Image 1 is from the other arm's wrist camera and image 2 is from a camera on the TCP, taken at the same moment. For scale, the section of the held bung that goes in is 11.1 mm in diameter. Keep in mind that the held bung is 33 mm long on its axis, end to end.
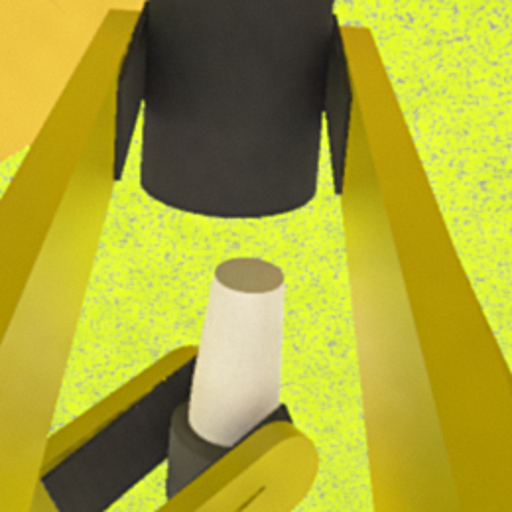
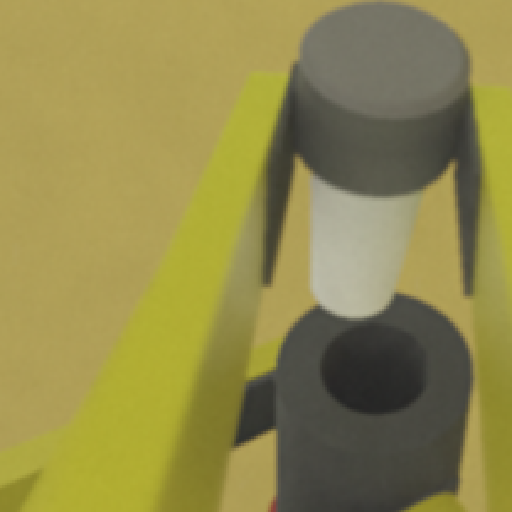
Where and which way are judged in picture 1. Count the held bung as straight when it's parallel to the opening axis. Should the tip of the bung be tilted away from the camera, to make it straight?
Yes
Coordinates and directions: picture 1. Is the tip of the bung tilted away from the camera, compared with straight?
No
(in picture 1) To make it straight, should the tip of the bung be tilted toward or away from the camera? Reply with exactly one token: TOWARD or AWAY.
AWAY
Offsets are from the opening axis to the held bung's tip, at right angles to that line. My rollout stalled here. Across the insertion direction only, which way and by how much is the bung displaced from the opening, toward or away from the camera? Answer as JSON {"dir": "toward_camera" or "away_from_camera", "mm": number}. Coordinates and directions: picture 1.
{"dir": "toward_camera", "mm": 1.1}
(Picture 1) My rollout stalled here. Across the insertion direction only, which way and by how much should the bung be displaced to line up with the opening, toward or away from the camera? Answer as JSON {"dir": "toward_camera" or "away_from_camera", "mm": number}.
{"dir": "away_from_camera", "mm": 1.1}
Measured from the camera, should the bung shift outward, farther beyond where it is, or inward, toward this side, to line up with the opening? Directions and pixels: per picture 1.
Outward
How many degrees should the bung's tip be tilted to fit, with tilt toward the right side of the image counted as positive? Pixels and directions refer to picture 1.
-2°
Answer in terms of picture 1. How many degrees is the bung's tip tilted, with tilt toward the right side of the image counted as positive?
2°
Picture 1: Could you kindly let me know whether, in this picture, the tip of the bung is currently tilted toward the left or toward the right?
The tip is tilted toward the right.
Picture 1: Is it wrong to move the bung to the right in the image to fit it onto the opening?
Yes
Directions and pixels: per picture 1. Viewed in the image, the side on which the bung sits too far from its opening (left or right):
Right
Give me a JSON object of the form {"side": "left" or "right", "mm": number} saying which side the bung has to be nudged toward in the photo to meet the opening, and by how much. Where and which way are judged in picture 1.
{"side": "left", "mm": 3.4}
